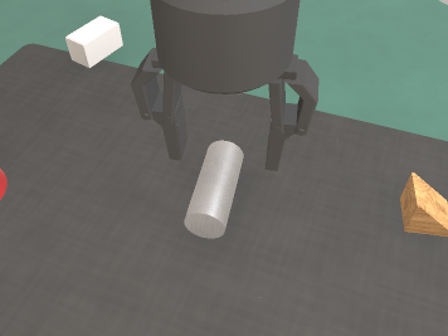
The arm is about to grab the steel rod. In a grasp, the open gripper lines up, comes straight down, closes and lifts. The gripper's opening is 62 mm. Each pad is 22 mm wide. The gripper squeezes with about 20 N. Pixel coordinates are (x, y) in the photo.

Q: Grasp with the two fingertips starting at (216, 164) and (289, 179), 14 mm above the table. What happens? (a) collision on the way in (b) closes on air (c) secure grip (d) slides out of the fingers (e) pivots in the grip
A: a
